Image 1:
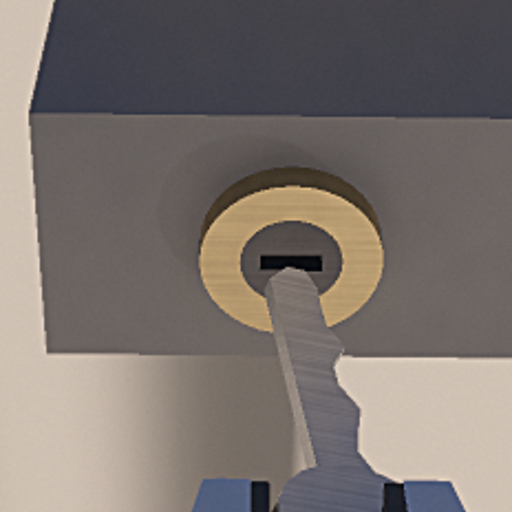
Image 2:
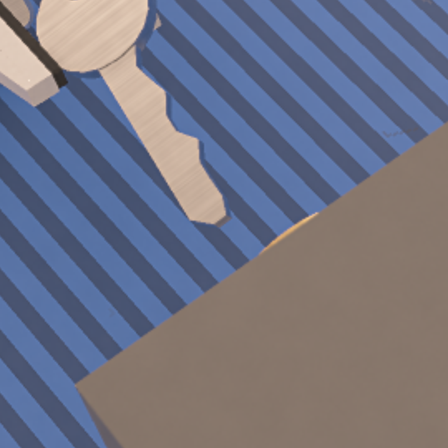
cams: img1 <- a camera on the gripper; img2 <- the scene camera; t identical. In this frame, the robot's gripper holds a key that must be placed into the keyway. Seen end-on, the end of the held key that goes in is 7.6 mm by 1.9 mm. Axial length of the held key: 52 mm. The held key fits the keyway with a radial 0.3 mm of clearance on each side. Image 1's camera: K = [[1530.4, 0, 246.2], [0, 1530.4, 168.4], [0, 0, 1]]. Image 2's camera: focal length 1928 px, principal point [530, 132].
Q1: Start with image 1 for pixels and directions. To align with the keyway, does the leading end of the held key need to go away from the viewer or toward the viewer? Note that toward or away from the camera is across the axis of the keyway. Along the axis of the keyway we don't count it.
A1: Away

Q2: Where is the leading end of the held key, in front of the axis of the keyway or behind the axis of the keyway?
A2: In front

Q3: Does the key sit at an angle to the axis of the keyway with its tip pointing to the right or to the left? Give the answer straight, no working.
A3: Left

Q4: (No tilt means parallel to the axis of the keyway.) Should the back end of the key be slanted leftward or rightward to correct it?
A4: It should be slanted leftward.

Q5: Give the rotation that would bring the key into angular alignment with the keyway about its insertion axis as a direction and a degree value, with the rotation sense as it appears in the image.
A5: anticlockwise 20 deg

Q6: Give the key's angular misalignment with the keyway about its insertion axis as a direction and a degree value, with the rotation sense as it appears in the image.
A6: clockwise 20 deg

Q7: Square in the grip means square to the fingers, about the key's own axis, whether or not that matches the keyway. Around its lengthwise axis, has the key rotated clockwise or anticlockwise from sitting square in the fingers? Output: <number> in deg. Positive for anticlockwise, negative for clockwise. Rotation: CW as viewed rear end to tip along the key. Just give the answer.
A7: -20
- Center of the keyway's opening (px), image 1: [291, 262]
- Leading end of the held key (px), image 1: [293, 275]
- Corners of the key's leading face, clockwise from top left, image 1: [287, 267], [305, 270], [299, 283], [281, 280]
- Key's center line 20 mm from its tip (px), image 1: [324, 390]
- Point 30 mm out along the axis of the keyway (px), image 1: [297, 418]
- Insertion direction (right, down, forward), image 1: [0.00, -0.55, 0.84]
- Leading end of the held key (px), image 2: [222, 221]
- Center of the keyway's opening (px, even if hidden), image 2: [298, 271]
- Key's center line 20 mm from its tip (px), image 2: [161, 121]
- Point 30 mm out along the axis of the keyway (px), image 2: [172, 126]
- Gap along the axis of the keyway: 20.0 mm
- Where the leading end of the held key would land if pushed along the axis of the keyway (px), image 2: [304, 316]
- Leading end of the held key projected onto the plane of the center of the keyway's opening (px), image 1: [289, 179]

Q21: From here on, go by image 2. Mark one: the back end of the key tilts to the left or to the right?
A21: right

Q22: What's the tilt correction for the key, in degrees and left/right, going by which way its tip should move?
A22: 8° right
